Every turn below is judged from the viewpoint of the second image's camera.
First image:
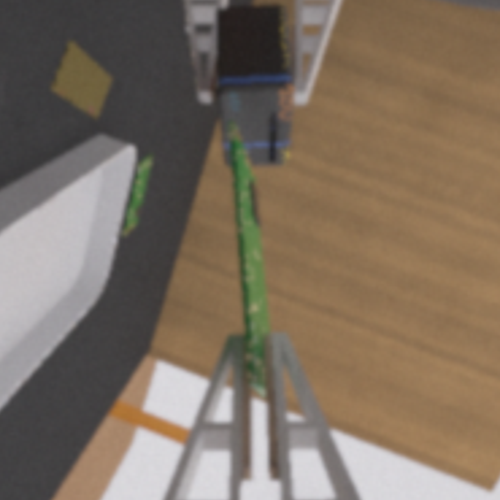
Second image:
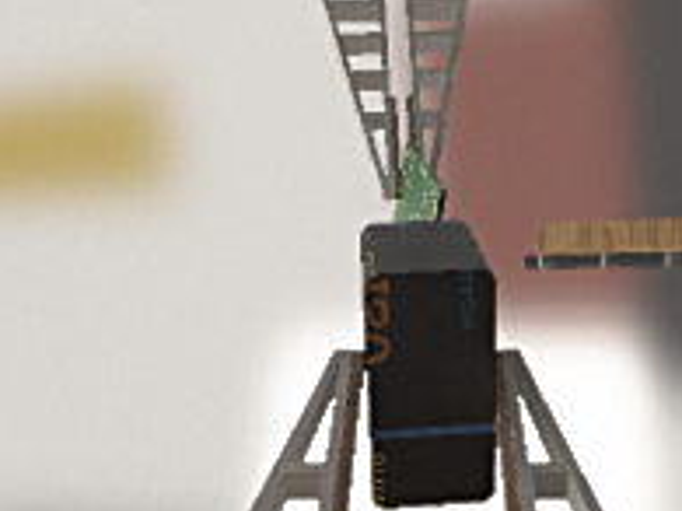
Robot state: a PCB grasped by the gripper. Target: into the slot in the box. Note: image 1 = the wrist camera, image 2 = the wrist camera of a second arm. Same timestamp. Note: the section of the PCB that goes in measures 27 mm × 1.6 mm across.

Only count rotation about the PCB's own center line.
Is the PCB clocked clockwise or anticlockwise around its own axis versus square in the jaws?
Clockwise
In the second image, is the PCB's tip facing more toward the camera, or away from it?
Toward
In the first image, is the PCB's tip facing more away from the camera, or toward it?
Away
